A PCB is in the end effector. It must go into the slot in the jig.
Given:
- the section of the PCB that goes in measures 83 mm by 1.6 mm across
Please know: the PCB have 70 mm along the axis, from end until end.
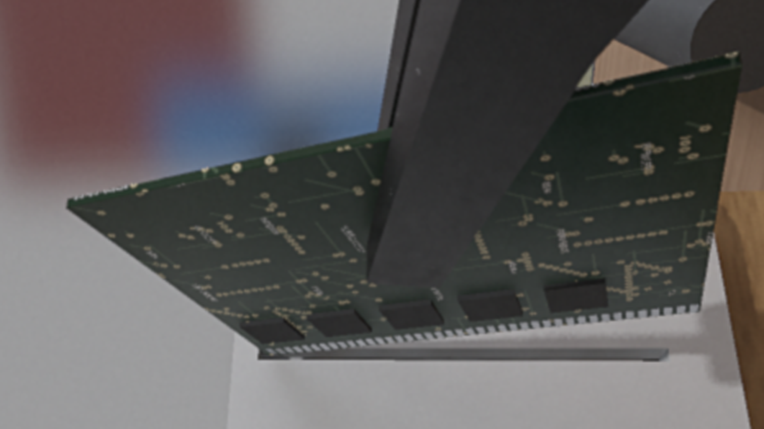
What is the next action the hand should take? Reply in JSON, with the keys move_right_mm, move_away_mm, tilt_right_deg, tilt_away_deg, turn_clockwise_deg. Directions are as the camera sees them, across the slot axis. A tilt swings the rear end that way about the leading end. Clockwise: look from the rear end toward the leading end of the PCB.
{"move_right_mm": -0.1, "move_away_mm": 0.0, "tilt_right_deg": 15, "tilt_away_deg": 6, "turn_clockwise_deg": 0}

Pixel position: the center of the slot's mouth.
(454, 354)

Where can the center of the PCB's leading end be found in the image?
(459, 332)

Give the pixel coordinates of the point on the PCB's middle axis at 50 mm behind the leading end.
(388, 218)

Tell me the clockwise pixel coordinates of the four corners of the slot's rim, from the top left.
(261, 347), (664, 348), (666, 361), (260, 360)

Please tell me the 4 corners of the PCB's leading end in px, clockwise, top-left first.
(276, 348), (686, 305), (687, 313), (276, 355)

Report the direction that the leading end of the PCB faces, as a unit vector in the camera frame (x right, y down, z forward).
[0.42, 0.33, 0.85]

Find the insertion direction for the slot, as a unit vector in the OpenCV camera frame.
[0.15, 0.39, 0.91]

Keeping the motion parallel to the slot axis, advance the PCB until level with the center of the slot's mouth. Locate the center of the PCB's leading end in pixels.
(455, 354)
